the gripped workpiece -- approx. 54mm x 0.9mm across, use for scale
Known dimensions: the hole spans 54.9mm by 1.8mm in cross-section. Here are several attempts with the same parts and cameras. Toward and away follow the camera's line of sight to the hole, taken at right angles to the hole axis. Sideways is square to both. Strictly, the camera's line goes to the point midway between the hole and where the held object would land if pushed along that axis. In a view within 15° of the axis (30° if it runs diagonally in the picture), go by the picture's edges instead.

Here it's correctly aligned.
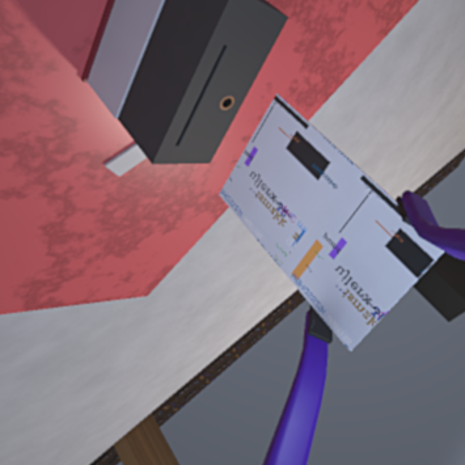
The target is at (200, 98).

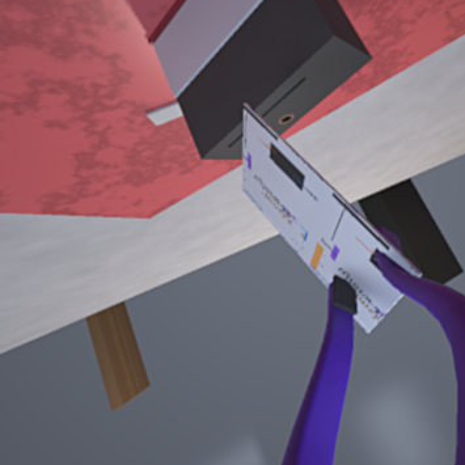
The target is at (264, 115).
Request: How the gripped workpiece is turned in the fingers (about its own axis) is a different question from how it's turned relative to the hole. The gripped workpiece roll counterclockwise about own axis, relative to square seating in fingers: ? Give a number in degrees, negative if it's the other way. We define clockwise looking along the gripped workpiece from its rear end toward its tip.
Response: 31

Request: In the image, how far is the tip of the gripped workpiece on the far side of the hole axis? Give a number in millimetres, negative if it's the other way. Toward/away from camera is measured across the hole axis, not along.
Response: -6.9

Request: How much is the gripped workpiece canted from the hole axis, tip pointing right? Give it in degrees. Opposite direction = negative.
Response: -16

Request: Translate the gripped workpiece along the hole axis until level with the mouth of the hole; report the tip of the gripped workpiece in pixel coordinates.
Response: (230, 121)

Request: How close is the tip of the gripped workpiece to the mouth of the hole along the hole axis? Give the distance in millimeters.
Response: 15.6 mm

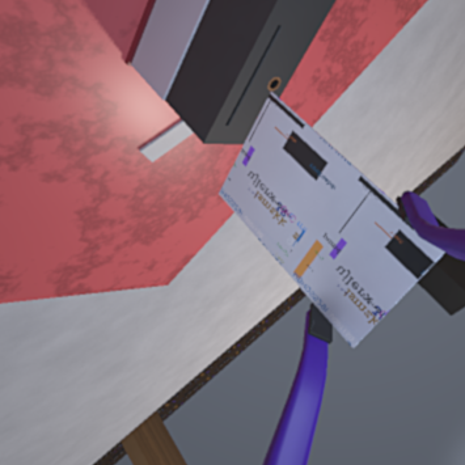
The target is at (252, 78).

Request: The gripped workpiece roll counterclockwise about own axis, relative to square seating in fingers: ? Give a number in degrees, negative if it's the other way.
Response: 4

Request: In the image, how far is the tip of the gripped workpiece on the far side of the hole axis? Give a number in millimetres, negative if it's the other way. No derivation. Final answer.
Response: -8.3

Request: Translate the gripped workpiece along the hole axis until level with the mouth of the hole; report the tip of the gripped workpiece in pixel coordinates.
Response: (205, 106)

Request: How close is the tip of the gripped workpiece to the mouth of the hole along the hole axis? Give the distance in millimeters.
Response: 28.8 mm

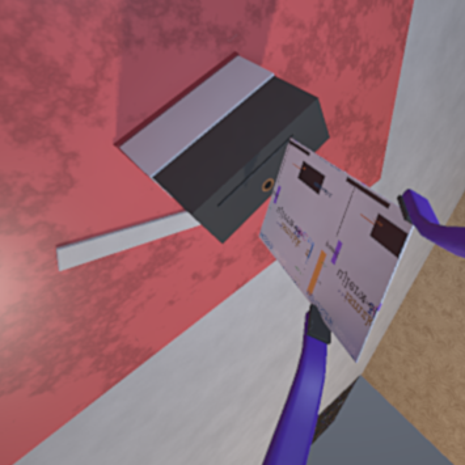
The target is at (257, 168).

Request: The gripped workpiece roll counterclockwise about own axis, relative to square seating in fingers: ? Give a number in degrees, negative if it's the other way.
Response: 6

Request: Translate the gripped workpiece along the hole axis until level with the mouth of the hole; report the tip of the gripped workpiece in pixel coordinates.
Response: (255, 174)

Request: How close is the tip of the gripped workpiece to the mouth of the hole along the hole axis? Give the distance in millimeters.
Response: 15.6 mm

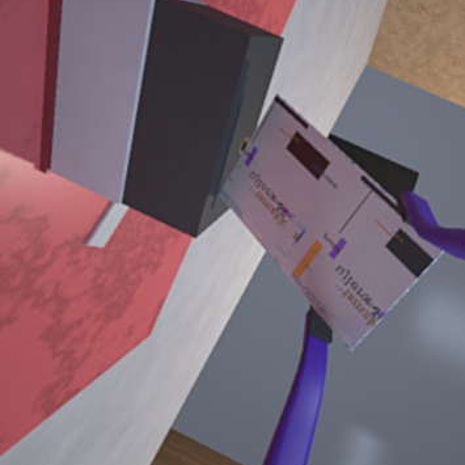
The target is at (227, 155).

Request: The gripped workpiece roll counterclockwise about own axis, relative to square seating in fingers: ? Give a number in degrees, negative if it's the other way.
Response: 0

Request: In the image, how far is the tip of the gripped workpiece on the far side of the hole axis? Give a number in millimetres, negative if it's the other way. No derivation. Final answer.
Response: 1.2

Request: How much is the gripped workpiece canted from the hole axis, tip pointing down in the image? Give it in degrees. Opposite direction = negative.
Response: -19

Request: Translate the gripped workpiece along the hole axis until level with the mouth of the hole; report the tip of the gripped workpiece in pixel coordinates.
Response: (234, 141)

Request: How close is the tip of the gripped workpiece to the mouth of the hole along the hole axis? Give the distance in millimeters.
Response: 5.5 mm
